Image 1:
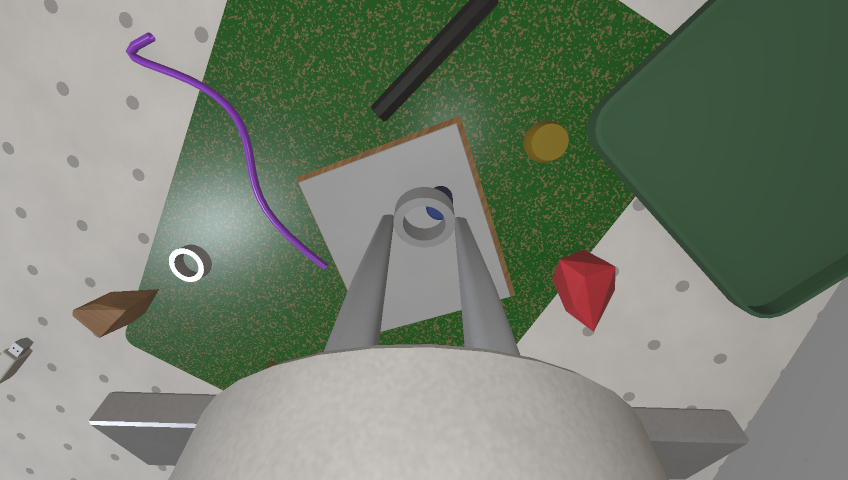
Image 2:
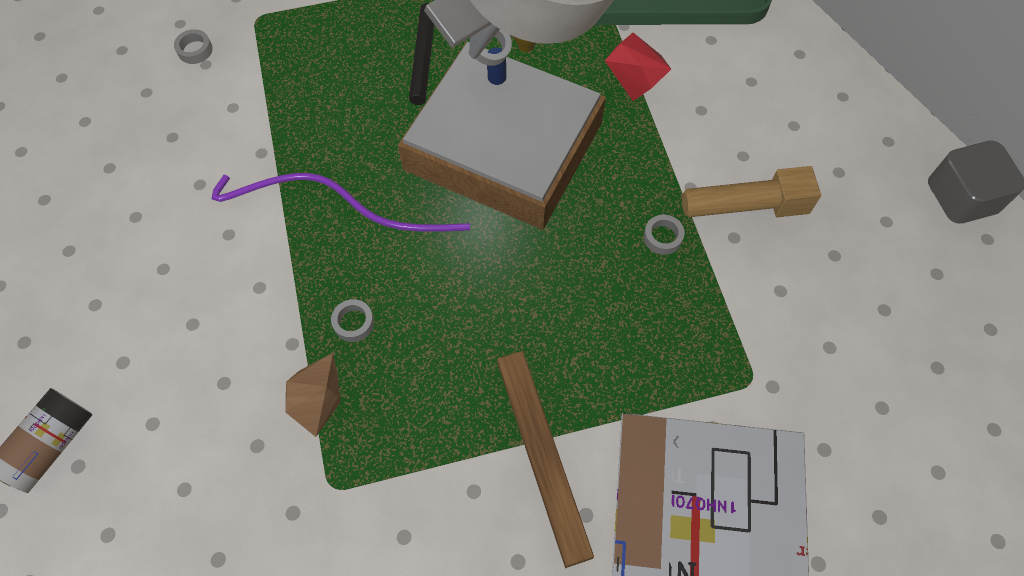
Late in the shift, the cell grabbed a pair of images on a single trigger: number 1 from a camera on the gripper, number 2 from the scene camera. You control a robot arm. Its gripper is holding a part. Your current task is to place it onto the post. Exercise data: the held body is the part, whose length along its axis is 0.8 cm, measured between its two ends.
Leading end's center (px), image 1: (424, 212)
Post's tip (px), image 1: (439, 207)
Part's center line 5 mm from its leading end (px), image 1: (424, 219)
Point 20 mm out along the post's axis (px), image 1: (437, 219)
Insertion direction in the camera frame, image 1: [0.08, -0.30, 0.95]
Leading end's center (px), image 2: (488, 47)
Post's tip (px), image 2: (496, 54)
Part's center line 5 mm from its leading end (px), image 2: (490, 43)
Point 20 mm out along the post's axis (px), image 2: (495, 30)
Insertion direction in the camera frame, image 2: [0.00, 0.42, 0.91]
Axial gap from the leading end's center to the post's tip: 10.5 mm
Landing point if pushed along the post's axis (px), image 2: (489, 59)
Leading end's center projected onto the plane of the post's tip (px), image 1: (426, 206)

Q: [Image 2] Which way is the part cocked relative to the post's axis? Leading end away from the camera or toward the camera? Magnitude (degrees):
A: 14 degrees away

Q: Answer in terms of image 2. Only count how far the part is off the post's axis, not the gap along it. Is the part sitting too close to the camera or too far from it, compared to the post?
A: Too close

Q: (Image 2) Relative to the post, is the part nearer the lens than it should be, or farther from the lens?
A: Nearer

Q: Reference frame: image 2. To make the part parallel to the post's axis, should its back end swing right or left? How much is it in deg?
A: 17 degrees left

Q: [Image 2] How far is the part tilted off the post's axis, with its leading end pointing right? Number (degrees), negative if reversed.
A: -17

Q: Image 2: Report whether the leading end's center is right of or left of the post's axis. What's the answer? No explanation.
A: Left

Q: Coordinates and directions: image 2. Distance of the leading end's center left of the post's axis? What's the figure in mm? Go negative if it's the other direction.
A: 4.4

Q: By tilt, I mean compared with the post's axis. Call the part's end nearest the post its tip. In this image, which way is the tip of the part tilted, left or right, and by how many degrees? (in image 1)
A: Left, 4 degrees

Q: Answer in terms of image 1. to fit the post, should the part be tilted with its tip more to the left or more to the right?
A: right
